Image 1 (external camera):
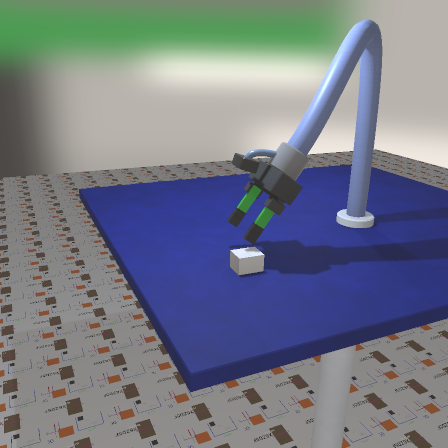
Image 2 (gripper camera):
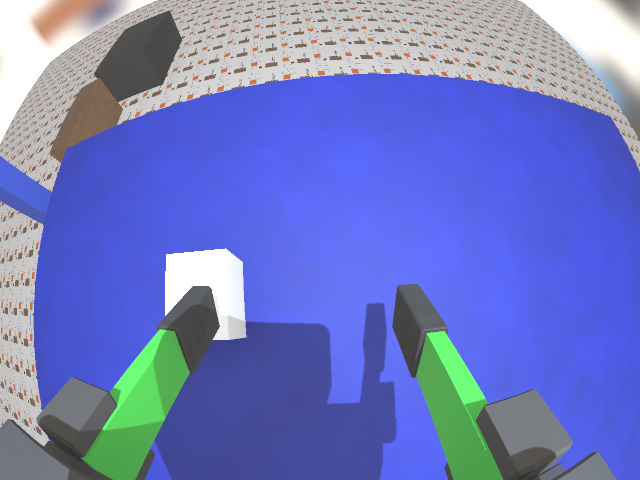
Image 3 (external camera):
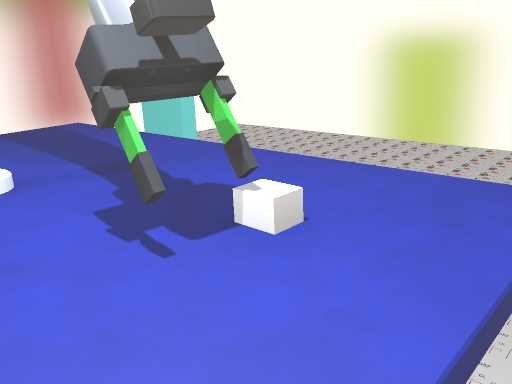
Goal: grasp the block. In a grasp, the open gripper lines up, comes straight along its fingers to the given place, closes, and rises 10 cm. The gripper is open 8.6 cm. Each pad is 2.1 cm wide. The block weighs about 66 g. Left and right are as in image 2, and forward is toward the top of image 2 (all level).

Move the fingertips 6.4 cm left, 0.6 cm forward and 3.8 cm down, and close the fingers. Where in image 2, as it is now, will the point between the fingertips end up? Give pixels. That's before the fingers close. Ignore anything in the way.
(210, 299)

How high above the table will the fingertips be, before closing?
1.2 cm

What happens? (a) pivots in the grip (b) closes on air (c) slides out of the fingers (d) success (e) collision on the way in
d

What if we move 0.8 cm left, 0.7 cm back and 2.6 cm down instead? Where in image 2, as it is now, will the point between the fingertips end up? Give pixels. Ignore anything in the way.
(292, 324)

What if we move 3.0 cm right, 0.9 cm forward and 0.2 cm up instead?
(366, 289)
